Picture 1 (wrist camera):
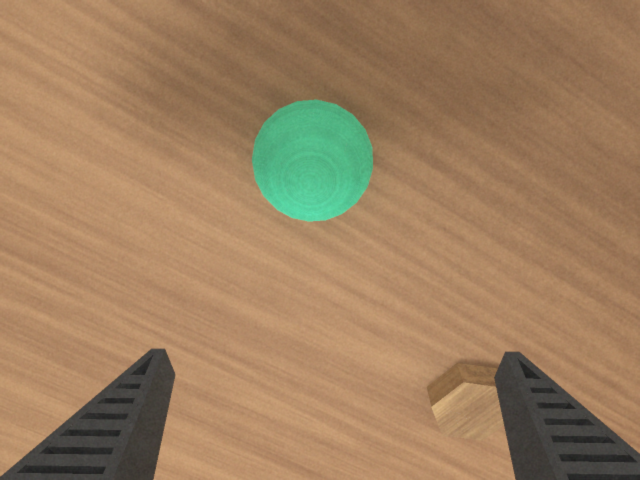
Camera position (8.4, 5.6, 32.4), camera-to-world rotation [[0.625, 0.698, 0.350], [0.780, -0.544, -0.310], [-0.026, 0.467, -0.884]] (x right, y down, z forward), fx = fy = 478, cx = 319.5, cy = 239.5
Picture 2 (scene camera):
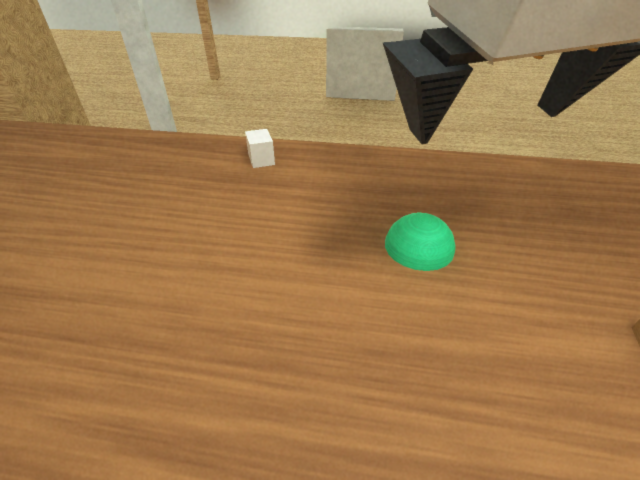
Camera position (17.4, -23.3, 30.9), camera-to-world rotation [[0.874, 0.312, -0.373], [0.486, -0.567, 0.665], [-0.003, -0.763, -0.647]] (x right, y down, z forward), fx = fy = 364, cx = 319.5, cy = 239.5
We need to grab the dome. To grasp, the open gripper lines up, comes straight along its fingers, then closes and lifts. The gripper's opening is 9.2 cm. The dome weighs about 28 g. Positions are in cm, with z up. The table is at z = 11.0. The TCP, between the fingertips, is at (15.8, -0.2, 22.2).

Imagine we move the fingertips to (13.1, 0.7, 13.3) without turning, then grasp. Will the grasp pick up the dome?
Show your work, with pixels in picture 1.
Open fingertips: (201, 167) and (421, 166)
Their height above the table: 2.3 cm
Way in: clear.
The fingers overlap it by 0.7 cm from their tips.
They meet a corner or a slope.
That's too steep for friction to hold.
Answer: No.

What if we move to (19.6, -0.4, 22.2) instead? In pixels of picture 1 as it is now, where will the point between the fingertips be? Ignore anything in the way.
(402, 442)

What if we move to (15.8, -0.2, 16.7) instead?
(333, 263)

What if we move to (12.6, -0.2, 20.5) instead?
(266, 255)
